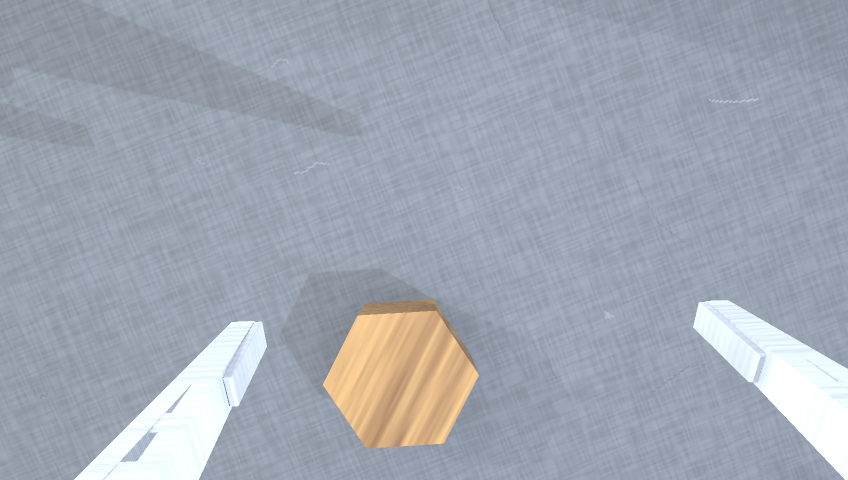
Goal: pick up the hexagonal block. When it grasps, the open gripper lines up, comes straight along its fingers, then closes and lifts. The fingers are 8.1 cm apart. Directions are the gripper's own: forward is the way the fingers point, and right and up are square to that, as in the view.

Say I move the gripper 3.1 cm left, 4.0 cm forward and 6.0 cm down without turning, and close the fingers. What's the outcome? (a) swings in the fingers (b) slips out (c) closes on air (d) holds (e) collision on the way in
c
